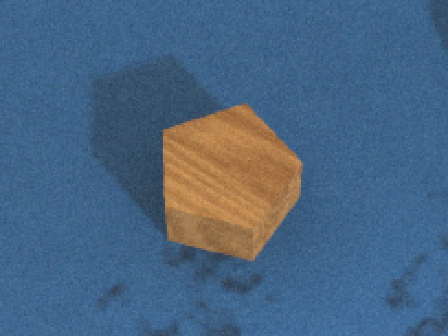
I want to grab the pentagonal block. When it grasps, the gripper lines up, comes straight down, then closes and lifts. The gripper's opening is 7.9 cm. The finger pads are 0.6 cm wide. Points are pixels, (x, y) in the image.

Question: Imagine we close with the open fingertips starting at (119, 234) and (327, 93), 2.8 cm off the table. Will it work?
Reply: No
